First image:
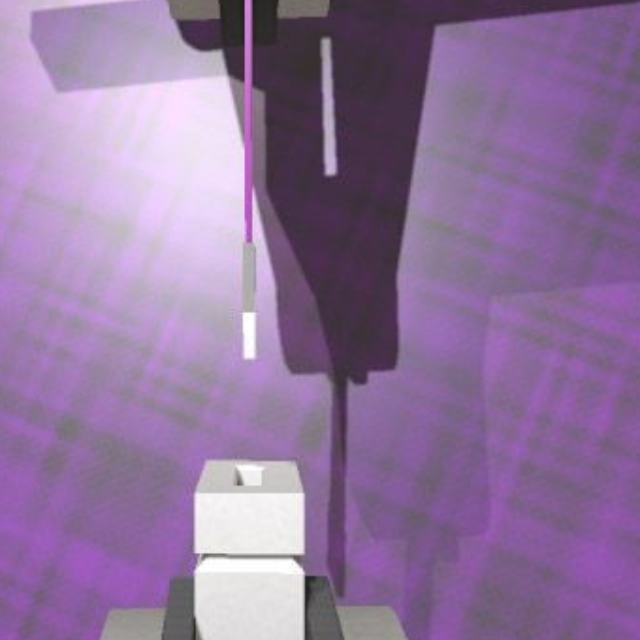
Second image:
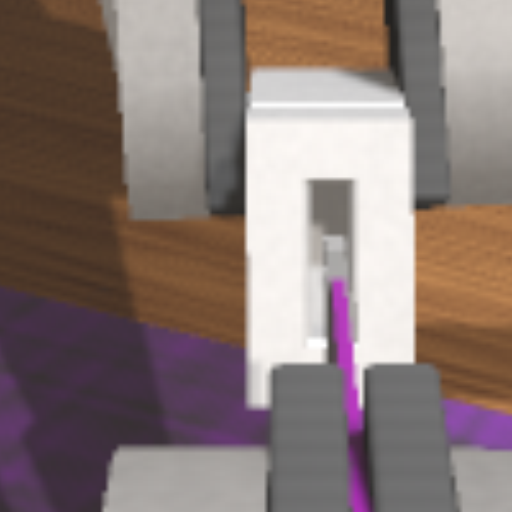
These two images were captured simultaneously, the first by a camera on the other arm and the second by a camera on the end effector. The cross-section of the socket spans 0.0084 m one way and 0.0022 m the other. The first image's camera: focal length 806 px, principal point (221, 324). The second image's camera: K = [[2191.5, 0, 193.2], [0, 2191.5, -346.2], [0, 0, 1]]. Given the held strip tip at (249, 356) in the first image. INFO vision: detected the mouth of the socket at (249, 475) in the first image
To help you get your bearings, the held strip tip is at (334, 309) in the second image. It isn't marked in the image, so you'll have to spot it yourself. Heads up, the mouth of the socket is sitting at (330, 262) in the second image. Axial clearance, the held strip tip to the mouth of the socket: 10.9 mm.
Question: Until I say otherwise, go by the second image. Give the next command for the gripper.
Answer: It's lined up and straight, so slide it straight in.
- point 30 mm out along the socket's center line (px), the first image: (248, 146)
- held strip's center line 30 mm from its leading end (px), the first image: (248, 27)
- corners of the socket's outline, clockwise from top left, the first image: (239, 466), (261, 466), (262, 484), (236, 484)
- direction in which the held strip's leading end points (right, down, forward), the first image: [0.00, 1.00, 0.01]
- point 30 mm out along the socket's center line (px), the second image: (344, 418)
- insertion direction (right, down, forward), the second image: [0.04, 0.07, 1.00]
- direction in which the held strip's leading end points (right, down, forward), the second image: [0.04, 0.07, 1.00]
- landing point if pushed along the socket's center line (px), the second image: (330, 262)
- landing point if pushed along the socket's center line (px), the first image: (249, 475)
